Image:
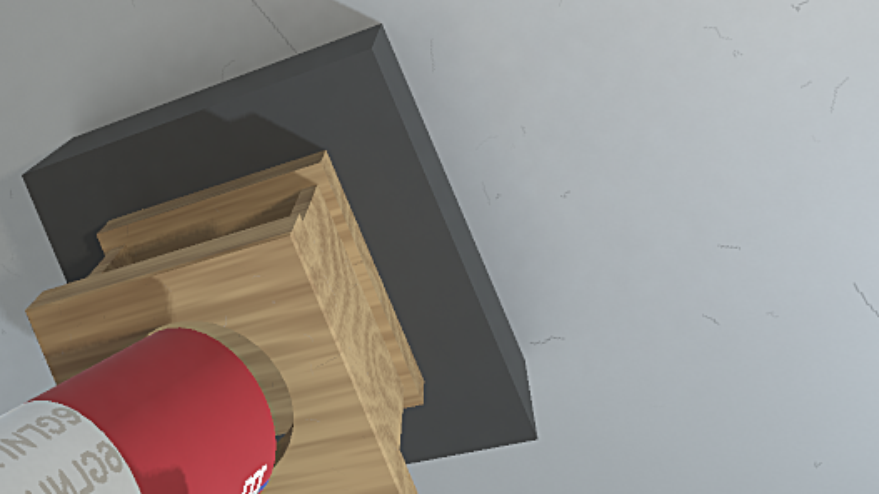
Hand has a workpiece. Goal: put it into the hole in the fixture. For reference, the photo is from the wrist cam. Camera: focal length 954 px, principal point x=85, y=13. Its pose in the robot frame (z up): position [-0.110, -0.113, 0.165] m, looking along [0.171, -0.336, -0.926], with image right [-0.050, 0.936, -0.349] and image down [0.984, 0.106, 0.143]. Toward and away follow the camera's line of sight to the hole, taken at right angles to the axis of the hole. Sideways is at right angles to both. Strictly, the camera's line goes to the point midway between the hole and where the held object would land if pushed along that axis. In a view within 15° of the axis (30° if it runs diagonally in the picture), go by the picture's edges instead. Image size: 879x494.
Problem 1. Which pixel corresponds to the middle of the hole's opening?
x=204, y=404
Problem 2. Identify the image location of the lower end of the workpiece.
x=196, y=416
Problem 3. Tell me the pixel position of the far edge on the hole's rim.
x=174, y=472
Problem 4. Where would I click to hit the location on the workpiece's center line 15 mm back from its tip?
x=135, y=459
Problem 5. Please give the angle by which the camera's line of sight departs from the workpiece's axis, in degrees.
41
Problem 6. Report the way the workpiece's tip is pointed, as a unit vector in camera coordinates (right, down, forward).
[0.63, -0.05, 0.77]
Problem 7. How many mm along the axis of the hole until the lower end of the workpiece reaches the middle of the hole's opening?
5.8 mm
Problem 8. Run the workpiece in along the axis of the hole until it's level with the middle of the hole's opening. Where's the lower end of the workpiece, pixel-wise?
x=206, y=396
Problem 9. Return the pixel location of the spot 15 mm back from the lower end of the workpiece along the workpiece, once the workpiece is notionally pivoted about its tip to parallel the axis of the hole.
x=169, y=478
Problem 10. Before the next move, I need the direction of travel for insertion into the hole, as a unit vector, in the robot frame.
[0.00, 0.00, -1.00]
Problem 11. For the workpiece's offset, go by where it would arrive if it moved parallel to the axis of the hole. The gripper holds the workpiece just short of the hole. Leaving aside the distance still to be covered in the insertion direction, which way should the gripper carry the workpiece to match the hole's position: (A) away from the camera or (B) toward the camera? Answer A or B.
A
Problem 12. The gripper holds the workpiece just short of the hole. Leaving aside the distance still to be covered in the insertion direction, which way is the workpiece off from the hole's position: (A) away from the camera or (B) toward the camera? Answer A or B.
B
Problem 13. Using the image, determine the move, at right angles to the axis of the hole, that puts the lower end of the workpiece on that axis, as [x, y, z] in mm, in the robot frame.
[1.4, -0.1, 0.0]
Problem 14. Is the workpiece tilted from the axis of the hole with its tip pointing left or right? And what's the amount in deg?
19° right
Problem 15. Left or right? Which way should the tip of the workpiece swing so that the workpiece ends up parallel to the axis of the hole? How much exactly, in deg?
19° left
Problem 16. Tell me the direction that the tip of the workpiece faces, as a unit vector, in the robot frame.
[0.05, 0.33, -0.94]
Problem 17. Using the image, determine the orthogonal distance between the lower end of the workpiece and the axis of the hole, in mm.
1.4
